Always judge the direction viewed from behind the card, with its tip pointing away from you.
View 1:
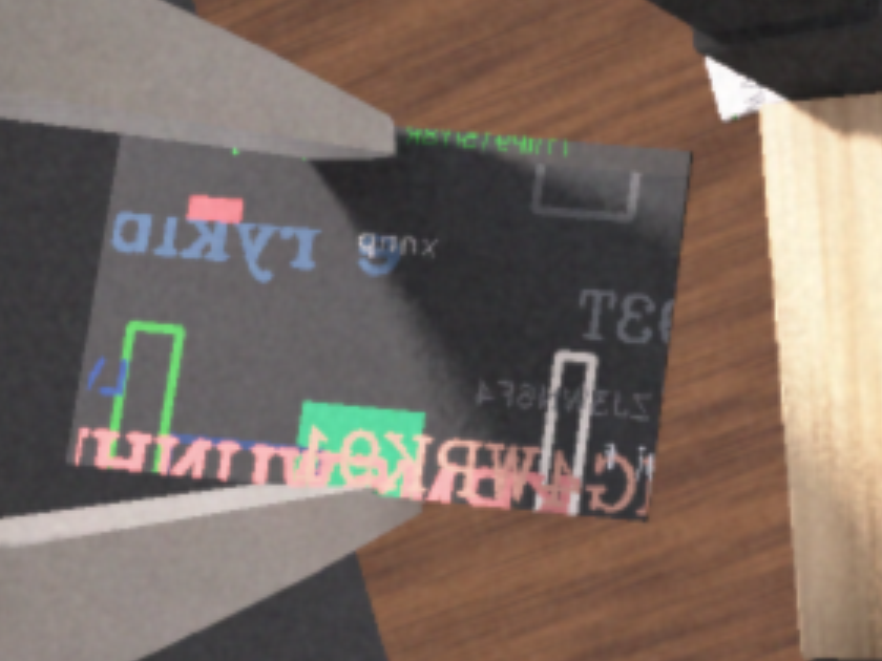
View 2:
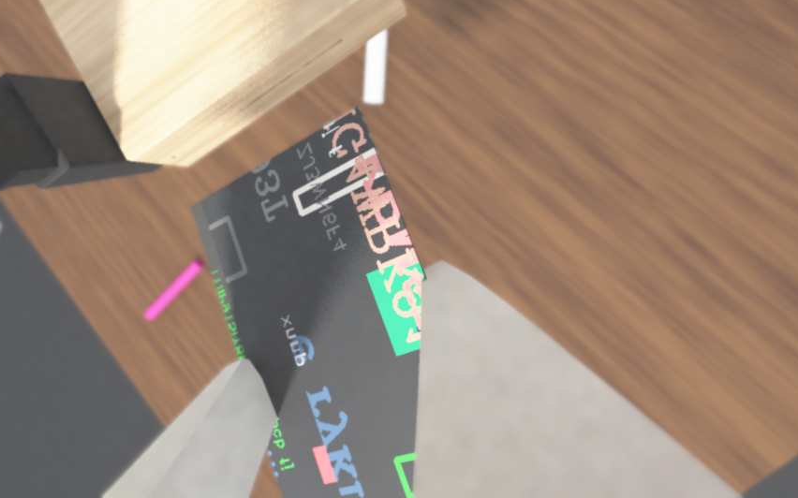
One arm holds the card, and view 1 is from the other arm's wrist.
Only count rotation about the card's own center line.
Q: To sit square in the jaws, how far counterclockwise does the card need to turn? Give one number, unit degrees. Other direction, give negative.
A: -12.8

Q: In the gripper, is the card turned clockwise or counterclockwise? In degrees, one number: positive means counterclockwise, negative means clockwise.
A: 12.8

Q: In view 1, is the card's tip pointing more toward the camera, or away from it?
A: toward
